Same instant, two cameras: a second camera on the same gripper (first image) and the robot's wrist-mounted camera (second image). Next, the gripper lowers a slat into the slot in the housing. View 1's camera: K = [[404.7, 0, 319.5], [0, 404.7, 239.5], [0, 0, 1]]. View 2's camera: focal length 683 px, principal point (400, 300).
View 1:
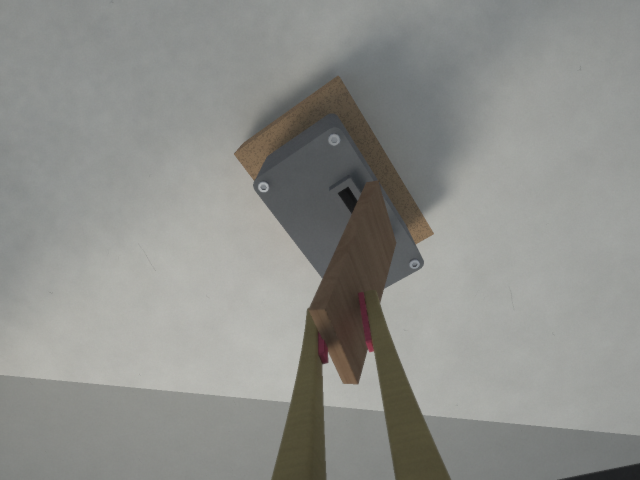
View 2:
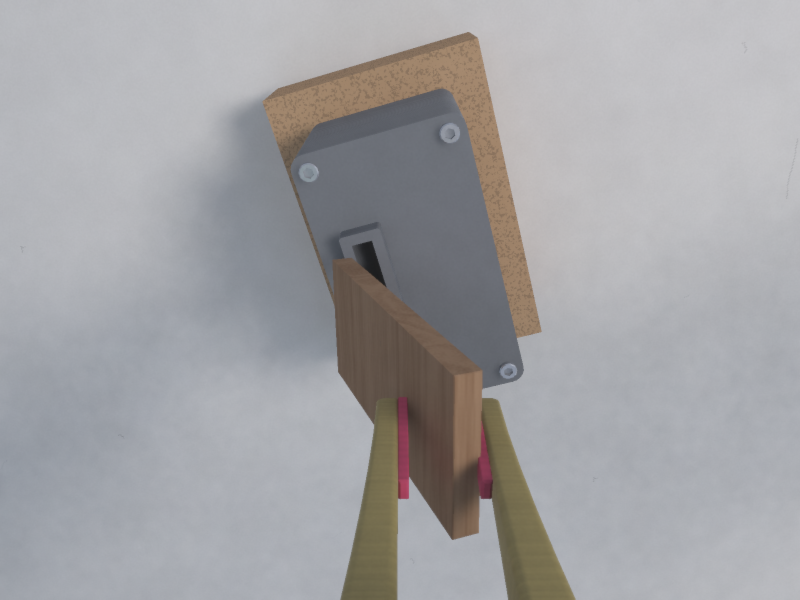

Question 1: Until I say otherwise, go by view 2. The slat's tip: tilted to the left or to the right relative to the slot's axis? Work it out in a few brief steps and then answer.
Tip at (344, 316)
50 mm back along its center line: (400, 381)
If it were straight, that would be at (329, 406)
The difference has a component of 67.7 px to the right
At about 4.09 px/mm, that's 67.7 / 4.09 = 16.6 mm
Its tail end leans asin(16.6 / 50) = 19° that way, so its tip points to the left
Answer: left

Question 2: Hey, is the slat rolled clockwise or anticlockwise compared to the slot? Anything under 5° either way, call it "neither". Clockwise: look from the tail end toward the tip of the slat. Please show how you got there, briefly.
Across its tip, its midline runs from (335, 317) to (353, 314)
Matched to the slot, that would run from (335, 319) to (353, 312)
So it's rolled about 16° clockwise
Answer: clockwise

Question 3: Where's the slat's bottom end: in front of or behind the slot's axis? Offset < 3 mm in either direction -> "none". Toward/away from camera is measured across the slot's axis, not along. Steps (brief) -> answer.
View 2: tip at (344, 316), slot at (378, 296)
View 1: tip at (381, 213), slot at (361, 218)
Let g be the gap along the axis, d the offset away from view 2's camera, and s the offset to the right in view 2
s ≈ -10.0 mm
In view 2 it looks 6.8 mm out along the axis: 0.41 g + 0.91 d + 0.05 s = 6.8
In view 1 it looks 0.3 mm out along the axis: 0.38 g - 0.92 d - 0.08 s = 0.3
Solving: g = 8.7 mm, d = 4.1 mm
Answer: behind

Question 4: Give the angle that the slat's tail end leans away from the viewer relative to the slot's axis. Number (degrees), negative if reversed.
-9

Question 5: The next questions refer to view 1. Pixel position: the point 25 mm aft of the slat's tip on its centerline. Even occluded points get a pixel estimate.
(371, 242)

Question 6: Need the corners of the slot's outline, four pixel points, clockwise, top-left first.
(337, 193), (348, 186), (384, 241), (374, 247)

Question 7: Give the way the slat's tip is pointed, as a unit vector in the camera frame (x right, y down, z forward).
[0.30, -0.57, 0.76]

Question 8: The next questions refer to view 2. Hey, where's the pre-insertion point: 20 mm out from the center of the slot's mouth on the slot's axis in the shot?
(376, 324)

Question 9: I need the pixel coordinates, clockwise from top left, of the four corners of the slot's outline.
(351, 245), (371, 240), (404, 343), (385, 348)

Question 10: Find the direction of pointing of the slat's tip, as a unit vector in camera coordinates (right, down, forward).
[-0.35, -0.30, 0.89]

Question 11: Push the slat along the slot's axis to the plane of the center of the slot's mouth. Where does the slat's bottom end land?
(346, 304)

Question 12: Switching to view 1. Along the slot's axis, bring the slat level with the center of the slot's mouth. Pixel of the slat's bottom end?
(379, 207)

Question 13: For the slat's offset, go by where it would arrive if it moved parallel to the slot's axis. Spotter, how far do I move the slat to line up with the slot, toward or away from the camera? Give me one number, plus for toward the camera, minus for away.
-2.6 mm

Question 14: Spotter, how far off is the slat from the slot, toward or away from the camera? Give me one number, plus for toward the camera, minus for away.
+2.6 mm
